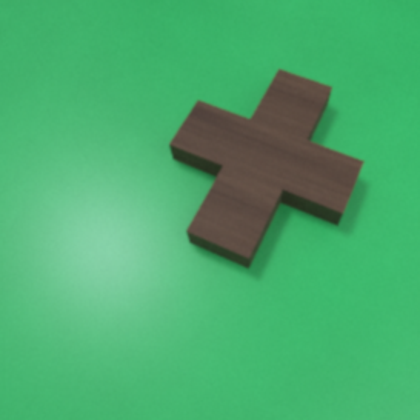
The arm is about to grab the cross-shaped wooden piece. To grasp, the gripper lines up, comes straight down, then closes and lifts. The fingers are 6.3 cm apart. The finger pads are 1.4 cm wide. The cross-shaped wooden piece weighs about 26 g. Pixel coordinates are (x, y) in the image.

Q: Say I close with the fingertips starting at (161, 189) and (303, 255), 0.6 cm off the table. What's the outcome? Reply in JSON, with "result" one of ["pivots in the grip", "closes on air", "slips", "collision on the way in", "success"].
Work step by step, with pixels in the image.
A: Way in: clear.
The fingers overlap it by 0.6 cm from their tips.
Width at the pads: 2.5 cm
Once gripped, the pads press on it head-on.
Weight: about 26 g
Center of mass: (265, 160), 3.2 cm horizontally from the middle of where it's gripped
The pads can hold that.
Answer: {"result": "success"}
